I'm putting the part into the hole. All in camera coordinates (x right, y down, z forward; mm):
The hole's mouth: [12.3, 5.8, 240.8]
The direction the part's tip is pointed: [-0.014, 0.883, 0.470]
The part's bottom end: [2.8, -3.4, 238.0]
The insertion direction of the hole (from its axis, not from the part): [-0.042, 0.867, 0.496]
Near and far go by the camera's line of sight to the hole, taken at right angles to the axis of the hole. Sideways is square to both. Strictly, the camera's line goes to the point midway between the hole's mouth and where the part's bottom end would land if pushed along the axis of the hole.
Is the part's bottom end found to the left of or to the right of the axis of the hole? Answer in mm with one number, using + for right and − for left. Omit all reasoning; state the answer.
-10.0

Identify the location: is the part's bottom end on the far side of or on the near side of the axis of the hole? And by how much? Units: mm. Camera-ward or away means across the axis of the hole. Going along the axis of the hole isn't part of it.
1.6 mm to the far side

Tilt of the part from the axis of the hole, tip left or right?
Right

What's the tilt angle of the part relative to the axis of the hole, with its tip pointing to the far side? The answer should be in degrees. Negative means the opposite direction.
-1.6
